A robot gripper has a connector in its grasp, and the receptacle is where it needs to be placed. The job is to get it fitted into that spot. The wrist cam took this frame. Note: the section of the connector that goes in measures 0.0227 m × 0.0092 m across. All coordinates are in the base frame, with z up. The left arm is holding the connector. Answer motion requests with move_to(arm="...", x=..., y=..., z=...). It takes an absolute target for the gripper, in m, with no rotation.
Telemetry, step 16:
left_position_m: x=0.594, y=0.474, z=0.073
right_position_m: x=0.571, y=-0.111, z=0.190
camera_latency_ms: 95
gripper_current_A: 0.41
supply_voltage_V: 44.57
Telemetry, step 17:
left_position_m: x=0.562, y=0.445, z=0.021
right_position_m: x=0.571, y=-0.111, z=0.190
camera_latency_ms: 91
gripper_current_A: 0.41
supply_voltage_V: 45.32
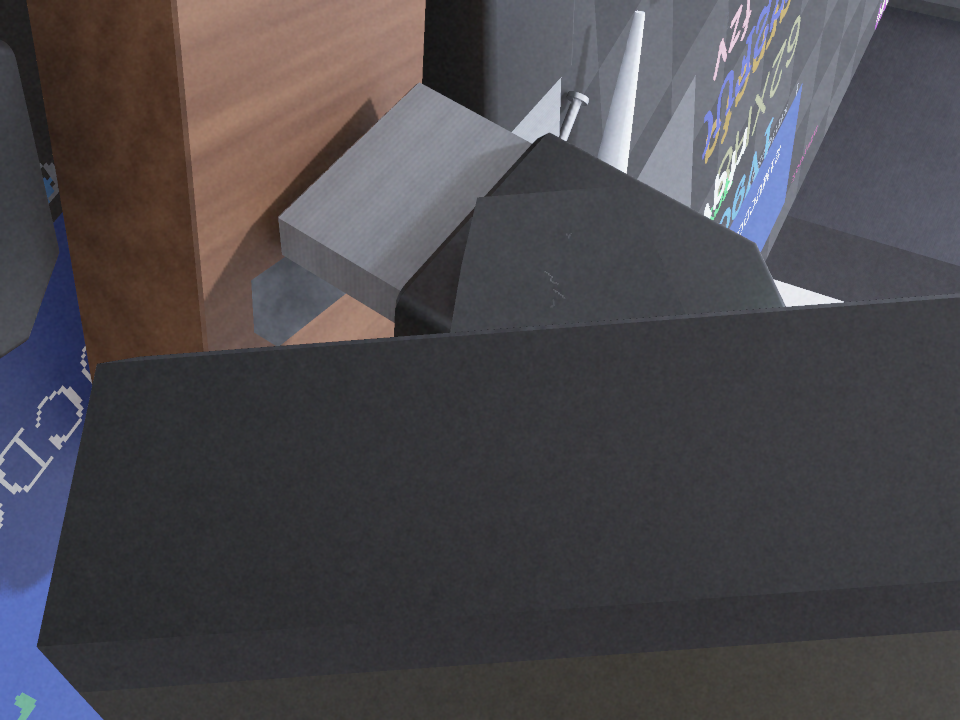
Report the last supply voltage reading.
45.32 V

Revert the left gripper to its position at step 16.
move_to(arm="left", x=0.594, y=0.474, z=0.073)
